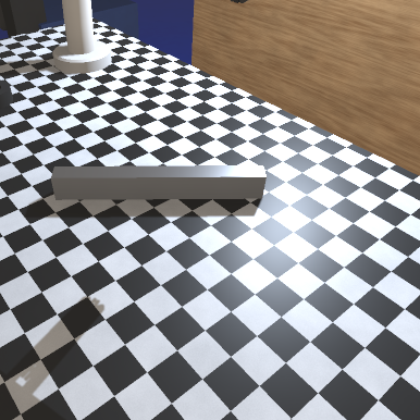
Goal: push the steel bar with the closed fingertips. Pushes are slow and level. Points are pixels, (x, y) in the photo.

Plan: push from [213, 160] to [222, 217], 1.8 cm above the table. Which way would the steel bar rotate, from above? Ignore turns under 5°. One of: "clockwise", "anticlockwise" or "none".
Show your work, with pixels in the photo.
In the photo, it goes mostly down.
The center of mass is at [158, 182].
The push's line passes right of the center of mass.
Pushing down, right of the center of mass, turns it clockwise.
Answer: clockwise
